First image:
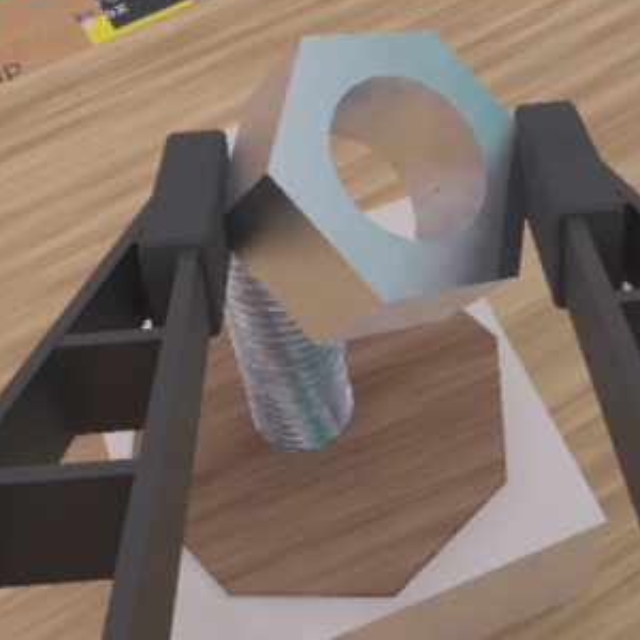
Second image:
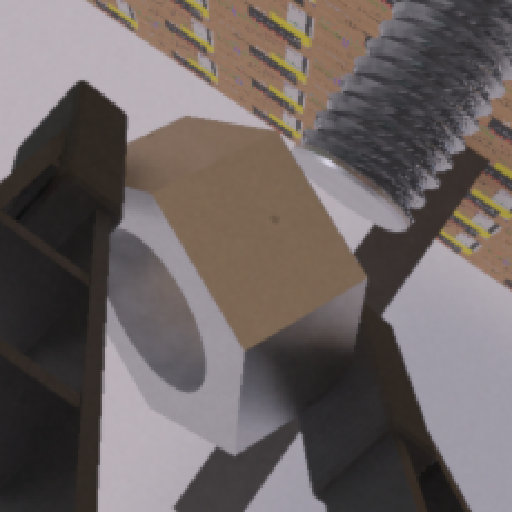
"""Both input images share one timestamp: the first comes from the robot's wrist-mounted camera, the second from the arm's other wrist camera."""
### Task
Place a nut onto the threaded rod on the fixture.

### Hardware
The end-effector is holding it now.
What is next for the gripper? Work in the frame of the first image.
Tilt the nut's rear end 28° to the left and 17° away from the viewer, pivoting on its leading end. Shift the nut 10.8 mm to the left and 21.2 mm away from the viewer. Then guide it straight on.
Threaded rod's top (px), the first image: [256, 167]
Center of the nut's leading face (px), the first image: [343, 210]
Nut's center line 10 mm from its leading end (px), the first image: [381, 179]
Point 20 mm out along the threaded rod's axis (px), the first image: [238, 75]
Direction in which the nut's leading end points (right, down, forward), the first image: [-0.44, 0.43, 0.79]
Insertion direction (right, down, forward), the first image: [0.06, 0.65, 0.76]
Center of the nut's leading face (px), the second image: [267, 246]
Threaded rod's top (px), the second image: [346, 192]
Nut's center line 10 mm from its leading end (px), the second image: [199, 283]
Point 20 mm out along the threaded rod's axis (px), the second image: [262, 310]
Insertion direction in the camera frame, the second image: [0.59, -0.80, 0.12]
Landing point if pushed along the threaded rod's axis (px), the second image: [341, 143]
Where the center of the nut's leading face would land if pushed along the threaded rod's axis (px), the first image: [351, 276]
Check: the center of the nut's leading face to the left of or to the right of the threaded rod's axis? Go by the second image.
Left
